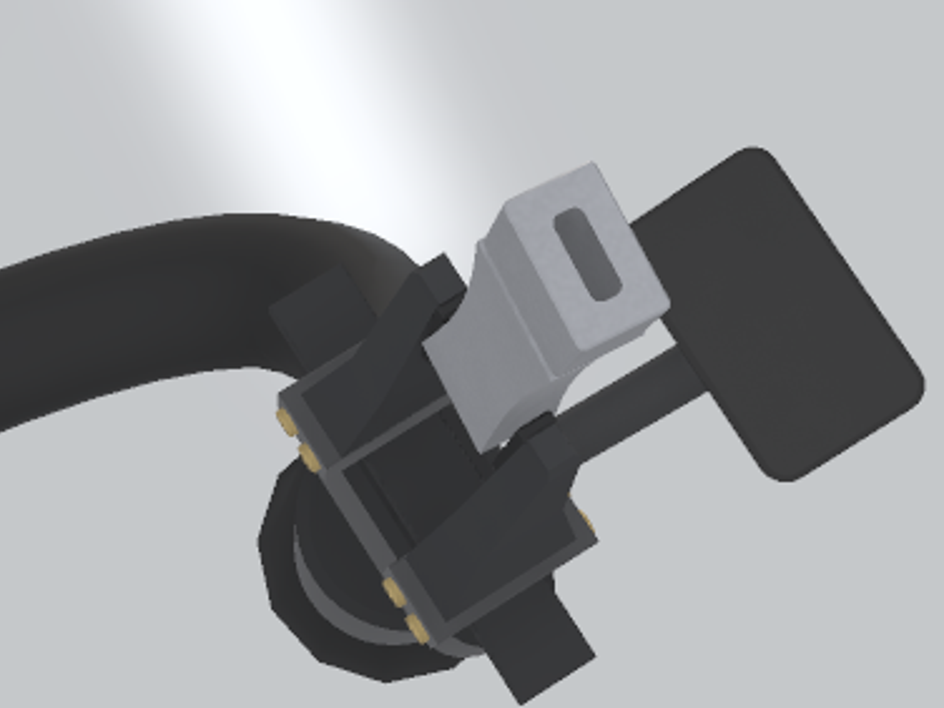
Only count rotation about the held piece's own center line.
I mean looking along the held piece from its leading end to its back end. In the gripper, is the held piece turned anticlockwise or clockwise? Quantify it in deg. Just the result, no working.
Clockwise, 5 degrees
